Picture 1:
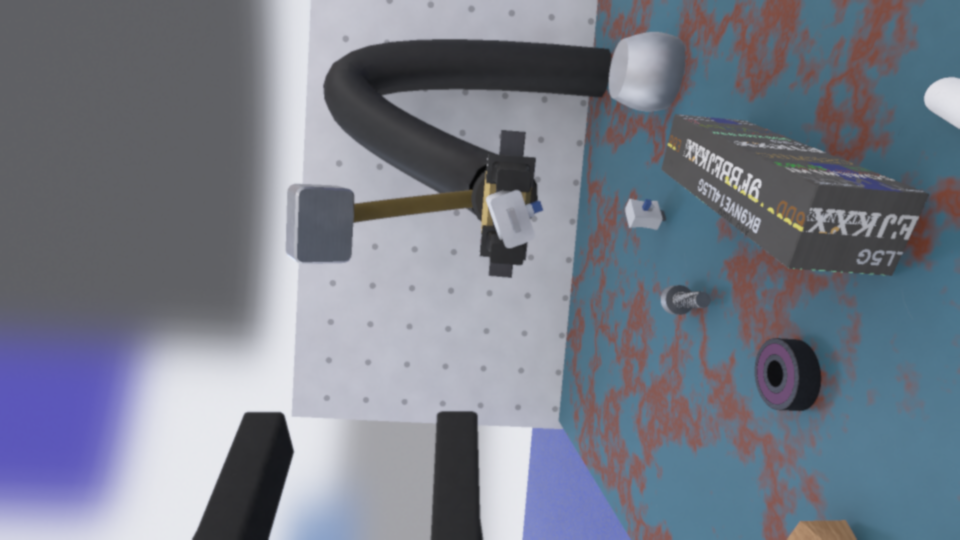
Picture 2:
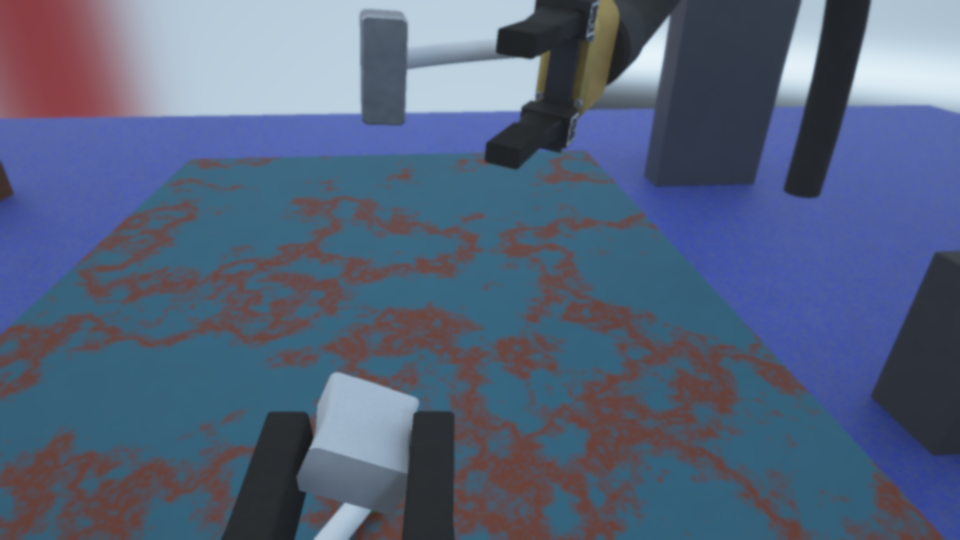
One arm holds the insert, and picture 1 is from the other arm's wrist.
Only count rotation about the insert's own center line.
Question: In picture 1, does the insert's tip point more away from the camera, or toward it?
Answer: toward

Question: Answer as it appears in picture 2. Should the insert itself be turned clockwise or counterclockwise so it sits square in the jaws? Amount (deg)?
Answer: counterclockwise, 24.3 degrees
